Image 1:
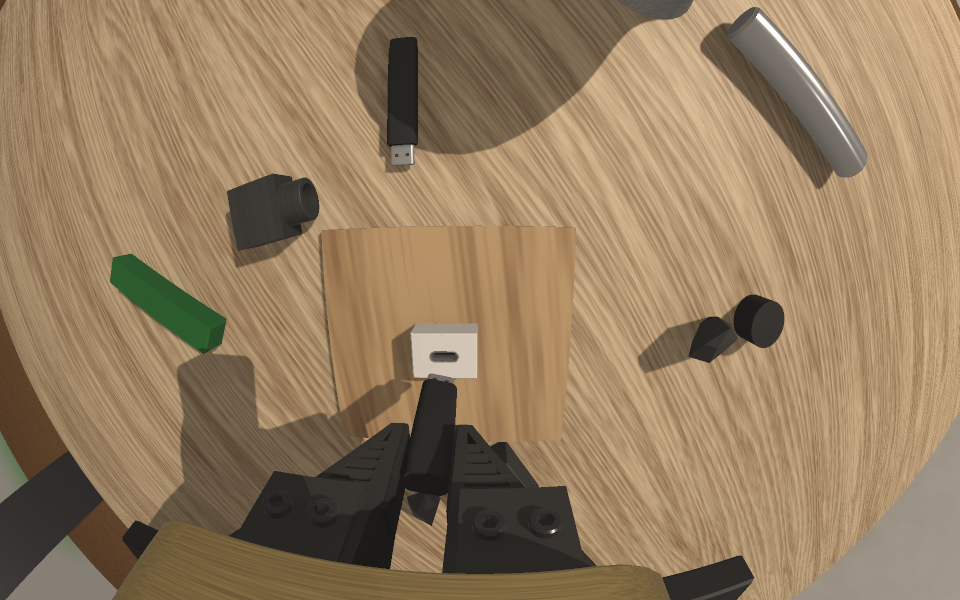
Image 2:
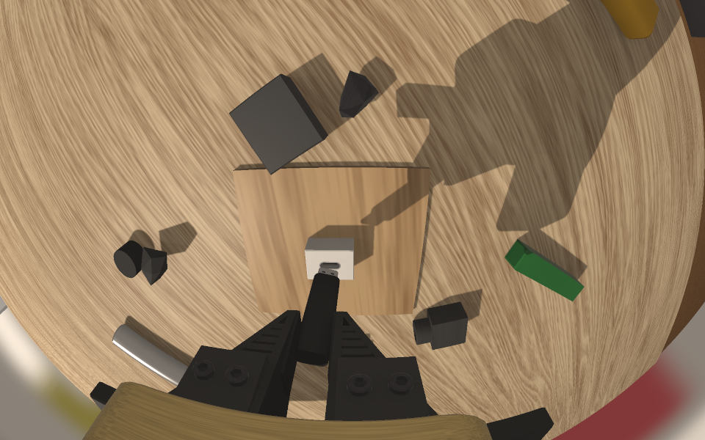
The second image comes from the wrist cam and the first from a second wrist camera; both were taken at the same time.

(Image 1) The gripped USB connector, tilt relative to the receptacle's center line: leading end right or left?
Left
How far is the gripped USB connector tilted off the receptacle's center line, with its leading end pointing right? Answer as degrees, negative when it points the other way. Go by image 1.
-2.2
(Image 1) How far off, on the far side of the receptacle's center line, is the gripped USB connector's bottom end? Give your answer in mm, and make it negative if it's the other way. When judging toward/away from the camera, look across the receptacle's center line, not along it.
3.4
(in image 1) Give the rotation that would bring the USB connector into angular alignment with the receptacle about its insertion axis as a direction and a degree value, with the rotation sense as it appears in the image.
anticlockwise 12.5 deg
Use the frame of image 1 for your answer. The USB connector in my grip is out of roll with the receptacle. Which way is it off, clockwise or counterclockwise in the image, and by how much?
Clockwise, by 12.5°.
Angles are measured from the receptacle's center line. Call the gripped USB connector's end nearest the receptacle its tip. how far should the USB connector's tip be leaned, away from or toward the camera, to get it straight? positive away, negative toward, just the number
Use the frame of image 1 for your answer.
+2.0°
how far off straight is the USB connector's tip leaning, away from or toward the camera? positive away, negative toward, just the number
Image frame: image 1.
-2.0°
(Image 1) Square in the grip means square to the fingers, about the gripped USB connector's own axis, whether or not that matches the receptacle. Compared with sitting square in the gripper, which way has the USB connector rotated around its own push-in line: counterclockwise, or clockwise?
It has rotated clockwise, by 12.5 degrees.
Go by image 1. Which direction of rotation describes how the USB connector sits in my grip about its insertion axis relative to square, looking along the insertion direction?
Clockwise
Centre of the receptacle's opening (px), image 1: (444, 356)
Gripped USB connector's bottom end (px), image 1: (440, 378)
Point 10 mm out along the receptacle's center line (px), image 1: (441, 368)
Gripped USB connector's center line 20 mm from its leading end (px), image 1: (436, 412)
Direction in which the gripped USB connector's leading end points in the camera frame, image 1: [-0.03, -0.27, 0.96]
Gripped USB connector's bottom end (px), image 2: (328, 271)
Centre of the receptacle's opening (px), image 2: (329, 265)
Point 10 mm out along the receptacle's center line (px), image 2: (328, 278)
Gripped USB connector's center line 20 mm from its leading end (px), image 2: (322, 300)
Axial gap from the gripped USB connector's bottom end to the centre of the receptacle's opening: 9.5 mm
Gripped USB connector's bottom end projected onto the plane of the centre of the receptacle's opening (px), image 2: (330, 259)
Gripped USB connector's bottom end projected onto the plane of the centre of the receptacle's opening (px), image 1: (443, 366)
